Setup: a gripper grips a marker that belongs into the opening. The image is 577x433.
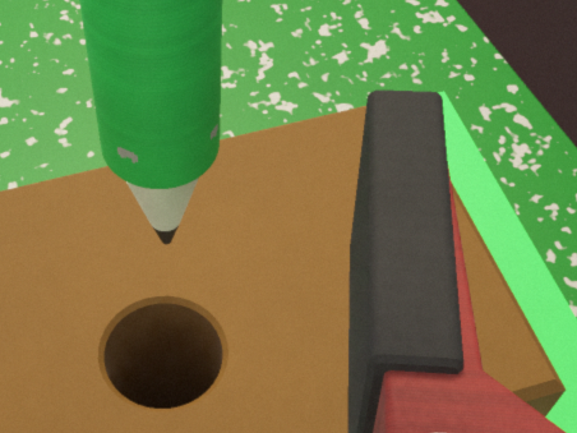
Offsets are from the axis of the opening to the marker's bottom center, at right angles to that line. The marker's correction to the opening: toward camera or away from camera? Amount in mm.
Toward camera, 1 mm.
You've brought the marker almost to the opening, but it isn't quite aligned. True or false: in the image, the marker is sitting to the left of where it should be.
False
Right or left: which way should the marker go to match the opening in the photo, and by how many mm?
Left, 2 mm
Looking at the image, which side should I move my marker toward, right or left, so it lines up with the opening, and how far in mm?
Left, 2 mm
